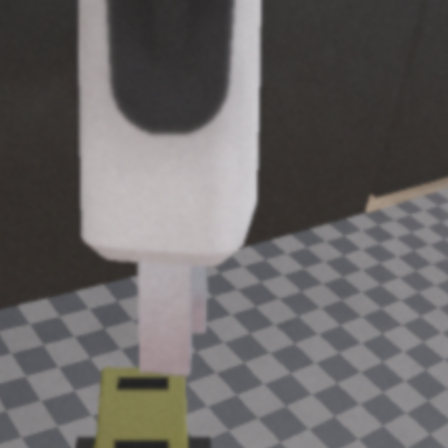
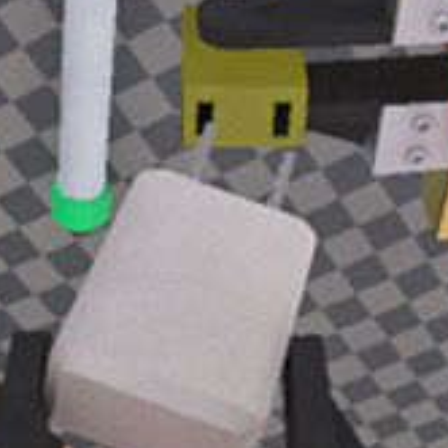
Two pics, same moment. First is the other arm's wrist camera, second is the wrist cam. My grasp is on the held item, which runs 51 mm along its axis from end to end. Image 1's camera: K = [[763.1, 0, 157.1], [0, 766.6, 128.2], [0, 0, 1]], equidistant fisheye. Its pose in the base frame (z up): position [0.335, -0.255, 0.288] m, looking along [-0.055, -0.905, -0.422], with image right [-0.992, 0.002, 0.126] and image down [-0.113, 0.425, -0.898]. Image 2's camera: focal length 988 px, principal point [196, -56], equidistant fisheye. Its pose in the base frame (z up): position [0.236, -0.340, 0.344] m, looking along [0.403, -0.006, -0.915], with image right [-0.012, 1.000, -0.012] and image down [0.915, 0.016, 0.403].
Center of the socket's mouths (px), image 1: [142, 414]
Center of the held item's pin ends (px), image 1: [174, 351]
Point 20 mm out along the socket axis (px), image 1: [140, 307]
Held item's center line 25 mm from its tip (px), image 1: [176, 168]
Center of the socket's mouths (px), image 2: [243, 119]
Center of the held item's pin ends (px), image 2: [247, 150]
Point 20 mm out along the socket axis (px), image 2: [248, 206]
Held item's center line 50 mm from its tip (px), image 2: [145, 421]
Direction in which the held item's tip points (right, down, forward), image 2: [0.28, -0.49, 0.83]
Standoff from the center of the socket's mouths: 12 mm
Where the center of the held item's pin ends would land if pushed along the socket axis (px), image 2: [244, 98]
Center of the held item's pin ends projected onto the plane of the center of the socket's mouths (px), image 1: [173, 414]
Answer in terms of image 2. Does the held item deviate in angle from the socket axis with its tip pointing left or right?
Right
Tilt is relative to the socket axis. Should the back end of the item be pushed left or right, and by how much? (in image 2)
Right, 15.9°
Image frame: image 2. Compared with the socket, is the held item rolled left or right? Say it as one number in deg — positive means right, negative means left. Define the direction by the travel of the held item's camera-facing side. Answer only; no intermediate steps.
11.9
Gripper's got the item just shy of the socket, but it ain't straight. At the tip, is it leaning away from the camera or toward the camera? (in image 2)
Away
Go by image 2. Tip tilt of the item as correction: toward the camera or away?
As correction, the tip should be tilted 1.6° toward the camera.
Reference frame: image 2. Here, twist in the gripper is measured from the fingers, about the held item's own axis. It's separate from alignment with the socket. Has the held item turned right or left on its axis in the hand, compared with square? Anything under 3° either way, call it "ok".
Right
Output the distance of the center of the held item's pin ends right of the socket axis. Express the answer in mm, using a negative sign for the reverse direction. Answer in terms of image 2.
0
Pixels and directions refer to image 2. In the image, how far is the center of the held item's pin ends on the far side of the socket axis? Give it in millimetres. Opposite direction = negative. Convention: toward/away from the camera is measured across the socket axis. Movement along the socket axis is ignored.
-4
